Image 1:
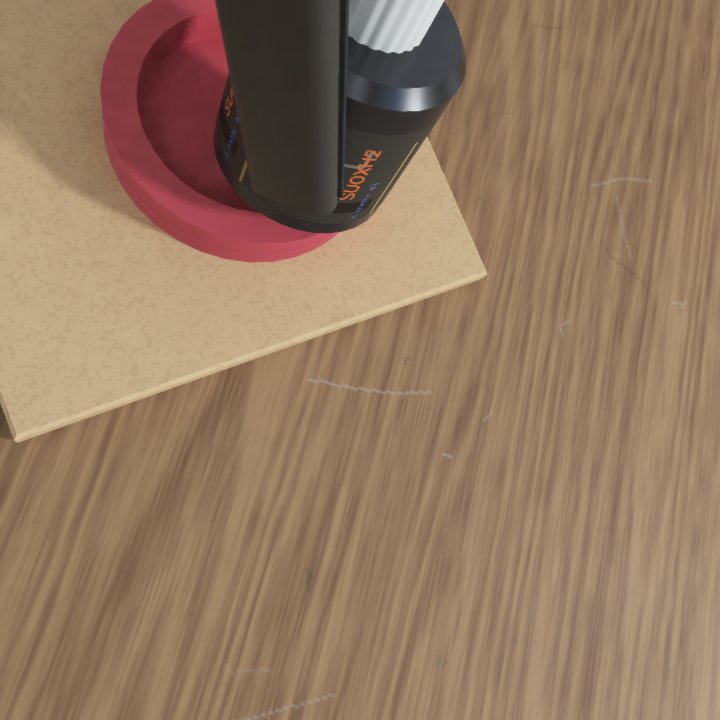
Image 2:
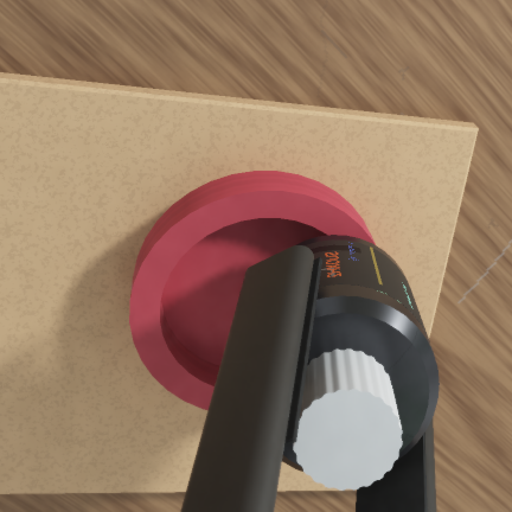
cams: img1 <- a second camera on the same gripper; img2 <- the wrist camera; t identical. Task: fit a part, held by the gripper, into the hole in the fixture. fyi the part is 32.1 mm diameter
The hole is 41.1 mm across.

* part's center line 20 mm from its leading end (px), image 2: (338, 355)
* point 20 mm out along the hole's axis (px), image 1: (275, 35)
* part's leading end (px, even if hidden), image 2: (333, 307)
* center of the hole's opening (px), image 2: (262, 308)
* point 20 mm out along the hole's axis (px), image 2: (272, 372)
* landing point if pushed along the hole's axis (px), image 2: (331, 298)
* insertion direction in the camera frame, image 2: [-0.19, -0.30, 0.94]
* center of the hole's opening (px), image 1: (253, 108)
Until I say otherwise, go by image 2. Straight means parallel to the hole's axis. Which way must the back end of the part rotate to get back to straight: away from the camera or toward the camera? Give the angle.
Away from the camera, 11°
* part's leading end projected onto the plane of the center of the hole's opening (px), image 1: (296, 172)
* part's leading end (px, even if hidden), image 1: (300, 164)
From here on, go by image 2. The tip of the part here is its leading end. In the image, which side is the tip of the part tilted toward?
Right
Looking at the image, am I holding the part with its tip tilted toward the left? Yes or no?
No
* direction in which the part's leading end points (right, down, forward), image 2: [-0.06, -0.14, 0.99]
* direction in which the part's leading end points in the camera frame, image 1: [-0.38, 0.40, 0.84]
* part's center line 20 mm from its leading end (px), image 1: (339, 80)
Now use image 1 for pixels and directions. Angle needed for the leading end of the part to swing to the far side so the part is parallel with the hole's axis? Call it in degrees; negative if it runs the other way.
12
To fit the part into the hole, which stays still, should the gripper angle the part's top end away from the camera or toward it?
Angle the top end 12 degrees toward the camera.
